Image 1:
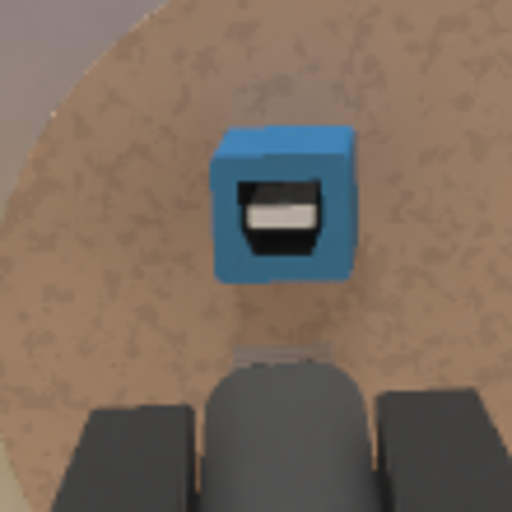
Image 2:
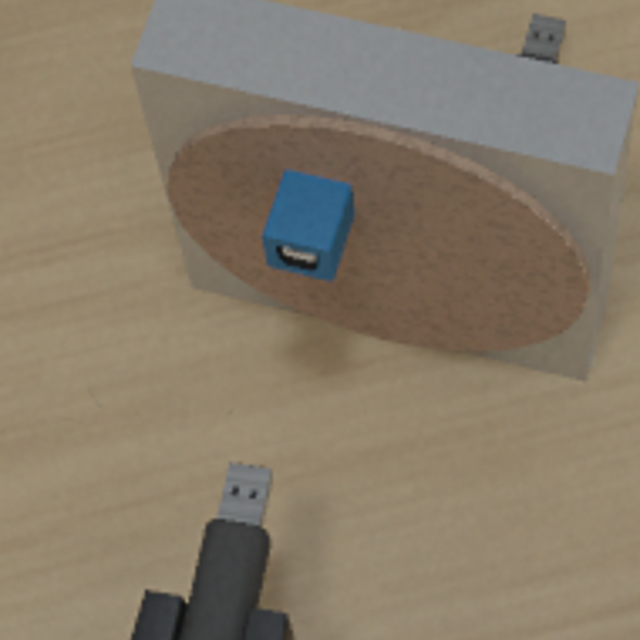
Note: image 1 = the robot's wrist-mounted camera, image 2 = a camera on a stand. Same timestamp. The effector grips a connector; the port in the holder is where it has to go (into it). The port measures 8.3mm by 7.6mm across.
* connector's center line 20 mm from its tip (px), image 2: (230, 571)
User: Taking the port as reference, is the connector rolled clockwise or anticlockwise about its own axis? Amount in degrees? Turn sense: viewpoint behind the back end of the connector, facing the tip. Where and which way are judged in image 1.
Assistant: 0°
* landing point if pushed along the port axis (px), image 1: (317, 257)
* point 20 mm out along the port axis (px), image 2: (268, 350)
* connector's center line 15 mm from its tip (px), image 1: (286, 448)
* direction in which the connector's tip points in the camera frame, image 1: [-0.09, -0.19, 0.98]
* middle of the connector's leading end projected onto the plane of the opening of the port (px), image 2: (316, 273)
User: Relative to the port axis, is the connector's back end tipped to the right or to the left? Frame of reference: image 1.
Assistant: right
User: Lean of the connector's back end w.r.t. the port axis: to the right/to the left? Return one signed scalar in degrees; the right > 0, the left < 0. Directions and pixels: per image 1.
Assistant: 5
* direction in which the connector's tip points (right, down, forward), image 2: [0.18, -0.92, 0.34]
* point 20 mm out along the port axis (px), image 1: (263, 268)
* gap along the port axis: 43.0 mm
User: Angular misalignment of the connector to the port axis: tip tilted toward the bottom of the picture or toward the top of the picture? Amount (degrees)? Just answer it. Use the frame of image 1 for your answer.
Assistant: 0°
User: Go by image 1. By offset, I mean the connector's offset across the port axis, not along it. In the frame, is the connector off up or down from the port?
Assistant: down
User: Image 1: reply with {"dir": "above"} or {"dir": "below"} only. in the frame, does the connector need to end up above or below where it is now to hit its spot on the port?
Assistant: {"dir": "above"}
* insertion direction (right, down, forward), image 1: [0.00, -0.19, 0.98]
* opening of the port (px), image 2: (298, 259)
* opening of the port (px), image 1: (281, 218)
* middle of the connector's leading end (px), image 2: (252, 471)
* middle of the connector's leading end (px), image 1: (284, 387)
